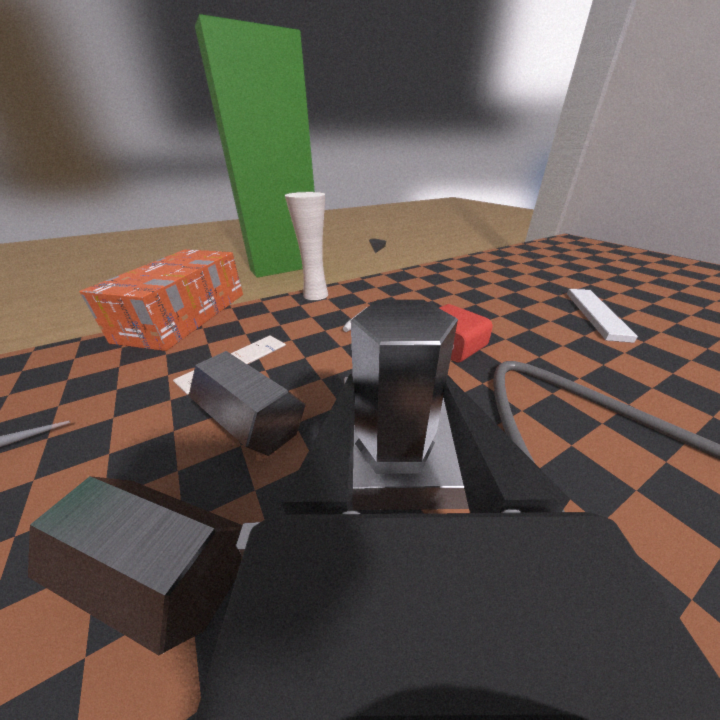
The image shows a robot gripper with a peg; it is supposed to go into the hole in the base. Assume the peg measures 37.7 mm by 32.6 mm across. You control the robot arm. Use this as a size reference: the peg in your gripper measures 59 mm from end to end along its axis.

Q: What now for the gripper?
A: It's lined up and straight, so push it straight in.
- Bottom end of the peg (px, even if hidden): [395, 433]
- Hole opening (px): [394, 443]
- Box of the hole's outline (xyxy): [357, 417, 433, 473]
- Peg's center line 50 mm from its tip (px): [402, 340]
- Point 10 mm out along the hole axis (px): [395, 428]
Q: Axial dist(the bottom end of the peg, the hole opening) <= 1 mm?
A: No
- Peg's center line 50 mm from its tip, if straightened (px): [402, 339]
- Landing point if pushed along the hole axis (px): [395, 442]
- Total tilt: 0°
